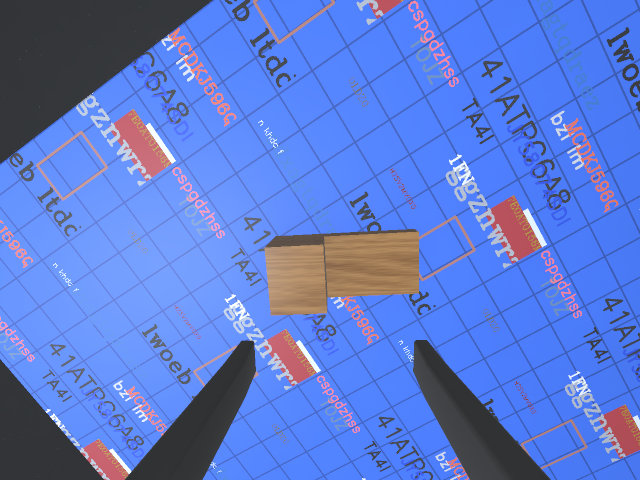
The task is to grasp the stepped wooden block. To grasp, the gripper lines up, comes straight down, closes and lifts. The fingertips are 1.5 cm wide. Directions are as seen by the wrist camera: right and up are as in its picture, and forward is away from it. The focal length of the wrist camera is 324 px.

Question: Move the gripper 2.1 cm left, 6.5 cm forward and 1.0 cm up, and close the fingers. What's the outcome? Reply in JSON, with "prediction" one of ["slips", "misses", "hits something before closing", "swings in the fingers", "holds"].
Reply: {"prediction": "holds"}

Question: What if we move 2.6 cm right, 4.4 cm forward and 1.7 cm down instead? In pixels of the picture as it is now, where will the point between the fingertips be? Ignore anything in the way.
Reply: [375, 359]

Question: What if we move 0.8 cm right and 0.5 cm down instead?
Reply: [353, 367]

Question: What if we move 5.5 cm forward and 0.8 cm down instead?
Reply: [329, 337]

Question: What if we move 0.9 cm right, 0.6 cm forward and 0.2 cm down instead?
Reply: [352, 356]
